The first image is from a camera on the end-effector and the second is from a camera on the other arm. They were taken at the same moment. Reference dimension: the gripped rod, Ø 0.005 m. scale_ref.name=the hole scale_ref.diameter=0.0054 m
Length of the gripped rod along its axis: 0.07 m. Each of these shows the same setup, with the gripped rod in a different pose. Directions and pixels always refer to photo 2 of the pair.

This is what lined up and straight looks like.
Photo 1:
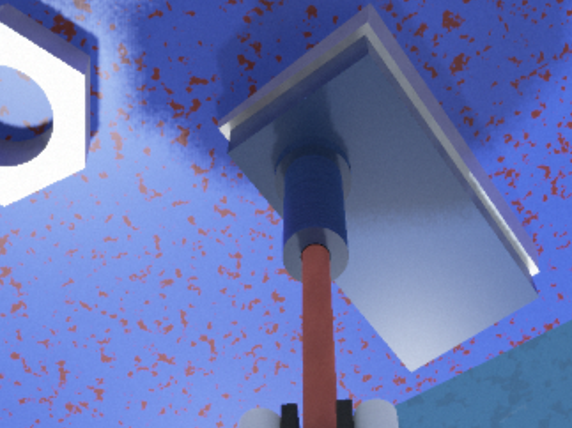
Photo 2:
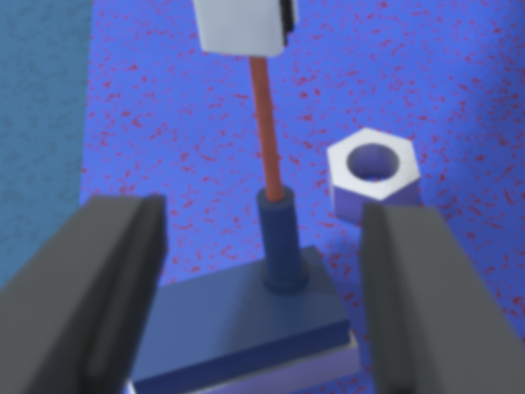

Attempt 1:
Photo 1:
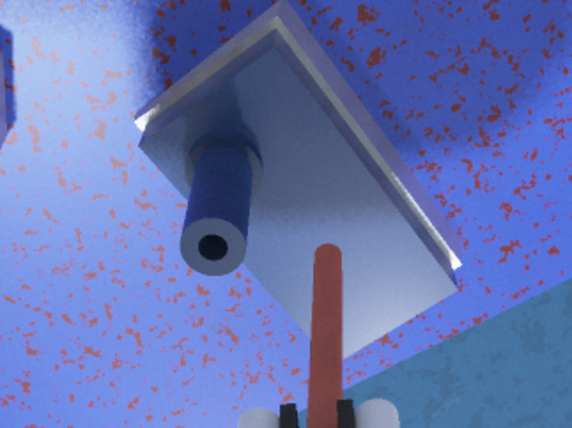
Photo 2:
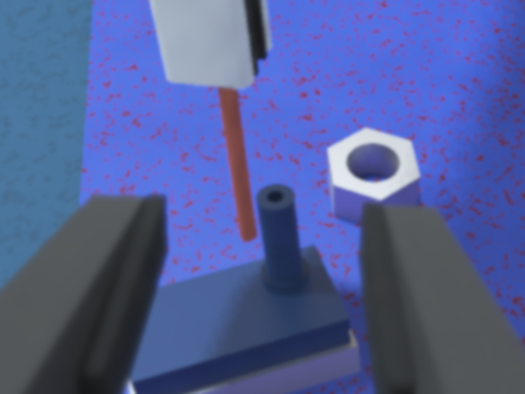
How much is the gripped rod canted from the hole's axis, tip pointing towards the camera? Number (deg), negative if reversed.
2.0
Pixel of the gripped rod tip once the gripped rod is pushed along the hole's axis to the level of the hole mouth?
(249, 243)
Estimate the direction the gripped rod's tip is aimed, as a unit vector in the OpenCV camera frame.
[0.07, 0.77, 0.63]

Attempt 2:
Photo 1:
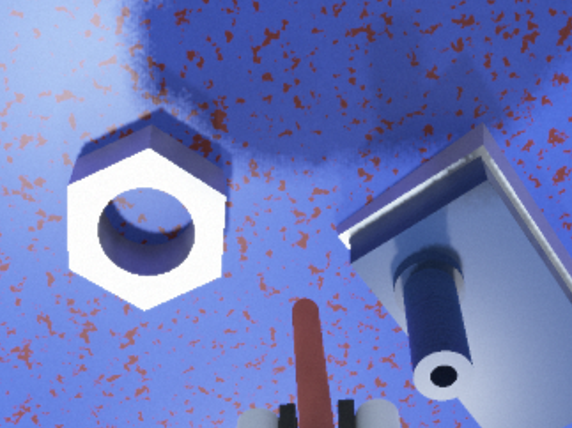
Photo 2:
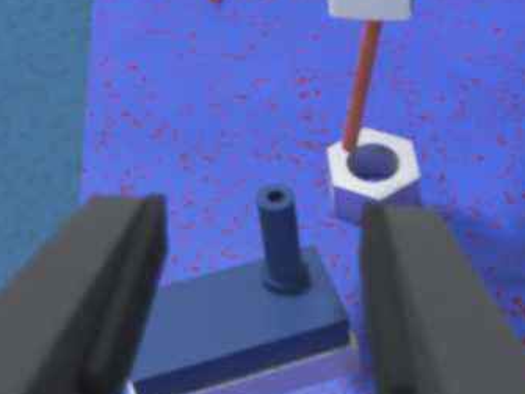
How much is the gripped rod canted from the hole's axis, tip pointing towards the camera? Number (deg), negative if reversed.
-7.1
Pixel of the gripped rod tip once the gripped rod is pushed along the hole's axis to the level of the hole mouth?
(349, 150)
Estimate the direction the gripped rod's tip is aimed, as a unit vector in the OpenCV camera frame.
[-0.10, 0.67, 0.74]

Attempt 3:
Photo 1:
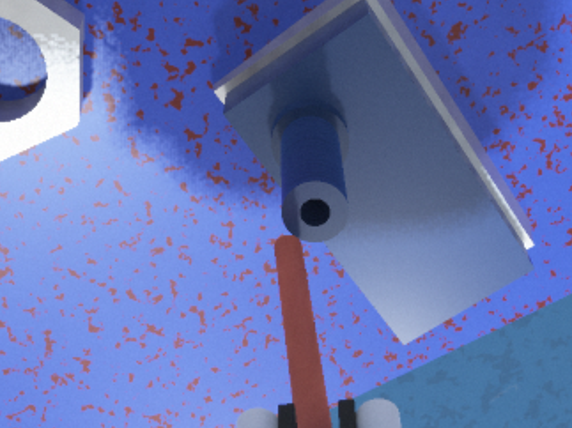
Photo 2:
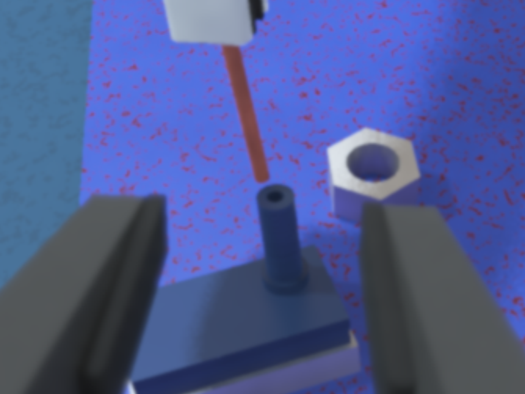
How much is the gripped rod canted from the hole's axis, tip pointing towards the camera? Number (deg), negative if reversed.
-2.1
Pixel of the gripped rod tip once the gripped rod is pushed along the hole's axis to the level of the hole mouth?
(263, 183)
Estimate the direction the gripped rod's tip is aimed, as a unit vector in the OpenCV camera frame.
[0.15, 0.71, 0.69]

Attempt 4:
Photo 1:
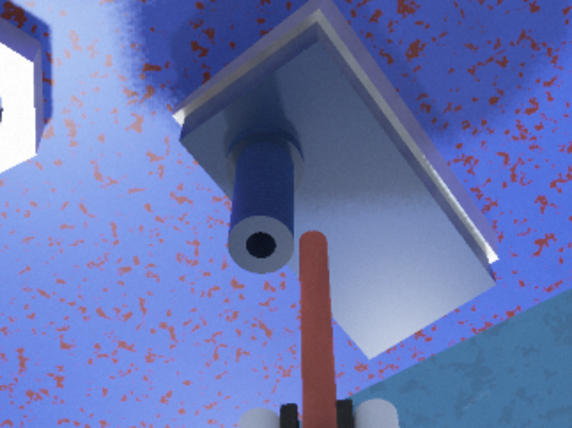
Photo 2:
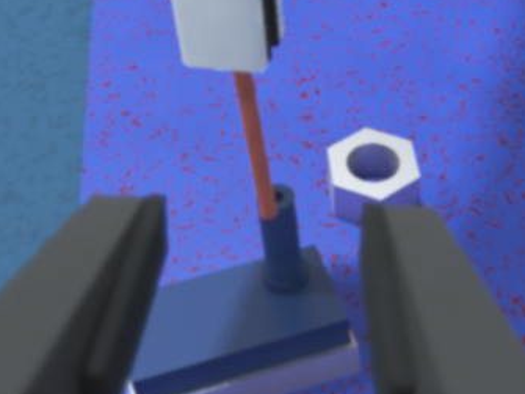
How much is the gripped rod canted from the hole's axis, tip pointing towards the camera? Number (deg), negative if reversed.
0.7
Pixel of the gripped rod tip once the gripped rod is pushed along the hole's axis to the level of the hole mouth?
(269, 217)
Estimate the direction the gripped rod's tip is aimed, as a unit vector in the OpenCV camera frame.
[0.12, 0.75, 0.65]

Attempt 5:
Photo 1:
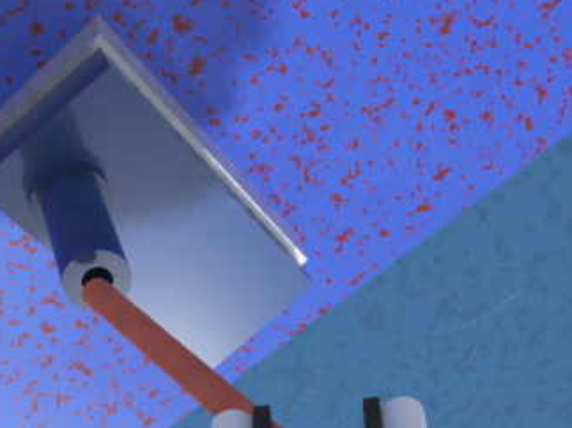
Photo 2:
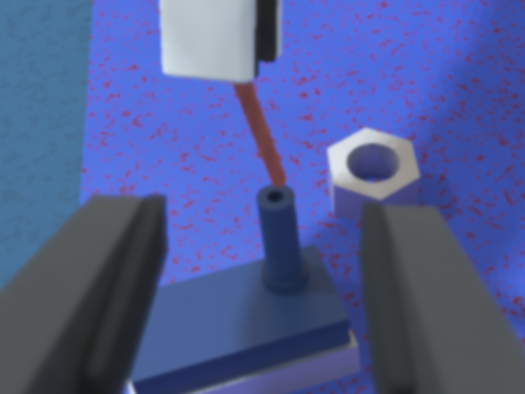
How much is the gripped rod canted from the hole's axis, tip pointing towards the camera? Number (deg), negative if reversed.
-17.3
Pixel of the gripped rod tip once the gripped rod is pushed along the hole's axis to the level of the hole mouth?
(280, 194)
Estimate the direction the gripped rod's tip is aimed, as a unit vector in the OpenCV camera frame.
[0.18, 0.50, 0.85]
